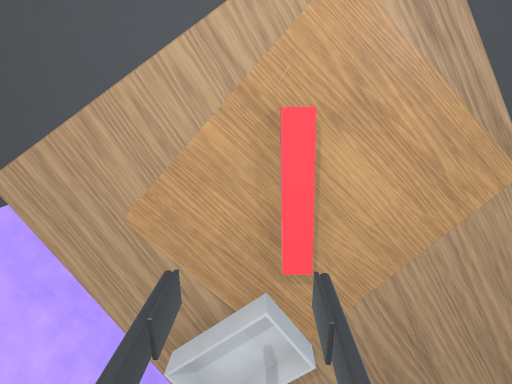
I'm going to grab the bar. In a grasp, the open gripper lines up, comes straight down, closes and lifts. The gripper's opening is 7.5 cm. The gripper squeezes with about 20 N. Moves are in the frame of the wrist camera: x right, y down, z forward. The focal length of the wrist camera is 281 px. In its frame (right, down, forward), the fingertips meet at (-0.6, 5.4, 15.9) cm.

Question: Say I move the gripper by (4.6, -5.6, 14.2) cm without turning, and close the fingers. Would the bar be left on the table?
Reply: No

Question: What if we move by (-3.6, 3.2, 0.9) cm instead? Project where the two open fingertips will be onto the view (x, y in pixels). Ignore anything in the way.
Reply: (124, 334) and (248, 337)

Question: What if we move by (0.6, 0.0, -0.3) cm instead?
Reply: (190, 288) and (325, 291)

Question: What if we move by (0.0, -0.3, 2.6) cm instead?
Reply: (190, 268) and (304, 270)

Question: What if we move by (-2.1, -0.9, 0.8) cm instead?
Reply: (148, 266) and (274, 268)
